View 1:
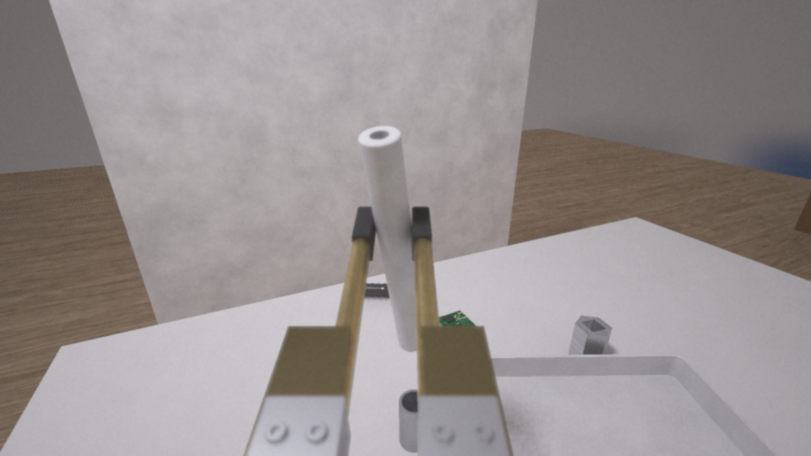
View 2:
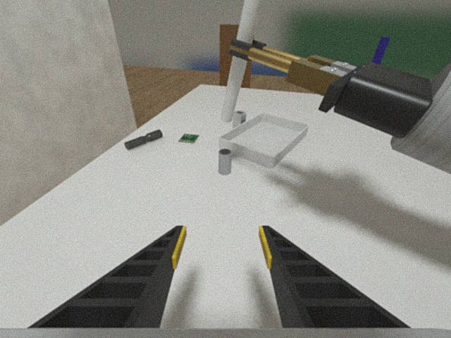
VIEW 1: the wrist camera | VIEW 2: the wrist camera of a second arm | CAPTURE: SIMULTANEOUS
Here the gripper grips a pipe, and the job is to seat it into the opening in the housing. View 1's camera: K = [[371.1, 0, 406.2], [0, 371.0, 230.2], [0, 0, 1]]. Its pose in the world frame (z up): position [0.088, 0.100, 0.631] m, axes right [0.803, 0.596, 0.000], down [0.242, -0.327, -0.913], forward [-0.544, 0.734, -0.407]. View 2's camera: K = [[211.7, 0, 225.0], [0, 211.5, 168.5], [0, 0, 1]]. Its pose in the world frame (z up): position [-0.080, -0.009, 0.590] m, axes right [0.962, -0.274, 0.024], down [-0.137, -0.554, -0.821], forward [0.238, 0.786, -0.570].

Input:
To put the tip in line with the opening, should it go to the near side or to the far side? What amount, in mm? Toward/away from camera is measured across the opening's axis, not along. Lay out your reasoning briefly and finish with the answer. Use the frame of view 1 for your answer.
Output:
View 1: tip at [411, 340], opening at [414, 401]
View 2: tip at [226, 118], opening at [225, 151]
Let g be the gap along the axis, d the offset away from view 1's camera, and s the offset to the right in view 1
s ≈ -1.8 mm
In view 1 it looks 31.1 mm out along the axis: 0.66 g + 0.75 d = 31.1
In view 2 it looks 0.1 mm across the axis (right is positive): -0.79 d + 0.62 s = 0.1
Solving: g = 48.9 mm, d = -1.5 mm
Final answer: 1.5 mm to the far side
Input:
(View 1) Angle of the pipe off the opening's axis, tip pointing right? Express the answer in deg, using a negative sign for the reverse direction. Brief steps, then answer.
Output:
Tip at [411, 340]
50 mm back along its center line: [402, 279]
If it were straight, that would be at [412, 261]
The difference has a component of 9.4 px left
At about 2.05 px/mm, that's 9.4 / 2.05 = 4.6 mm
Its top leans asin(4.6 / 50) = 5° that way, so its tip points right
Final answer: 5
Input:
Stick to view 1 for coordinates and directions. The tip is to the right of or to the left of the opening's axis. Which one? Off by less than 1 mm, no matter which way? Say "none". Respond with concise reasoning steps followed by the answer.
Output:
Tip at [411, 340], opening at [414, 401]
Gap along the axis ≈ 48.9 mm
Pushed straight in, it lands at [411, 403]
Its miss has a component of 2.9 px left
Scale that way ≈ 1.63 px/mm
Offset = 2.9 / 1.63 = 1.8 mm
Final answer: left
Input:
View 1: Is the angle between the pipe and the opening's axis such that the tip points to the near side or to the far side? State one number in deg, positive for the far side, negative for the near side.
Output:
17
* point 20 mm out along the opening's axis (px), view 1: [414, 377]
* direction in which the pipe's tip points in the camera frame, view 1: [0.10, 0.76, 0.65]
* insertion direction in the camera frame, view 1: [0.00, 0.91, 0.41]
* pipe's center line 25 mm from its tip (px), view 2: [230, 101]
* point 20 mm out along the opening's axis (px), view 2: [225, 138]
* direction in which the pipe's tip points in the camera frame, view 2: [-0.19, 0.64, 0.75]
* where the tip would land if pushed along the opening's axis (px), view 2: [225, 152]
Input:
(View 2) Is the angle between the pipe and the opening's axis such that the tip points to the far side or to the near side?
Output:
far side
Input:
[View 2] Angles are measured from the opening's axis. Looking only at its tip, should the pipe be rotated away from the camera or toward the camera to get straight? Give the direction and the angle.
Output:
Toward the camera, 15°
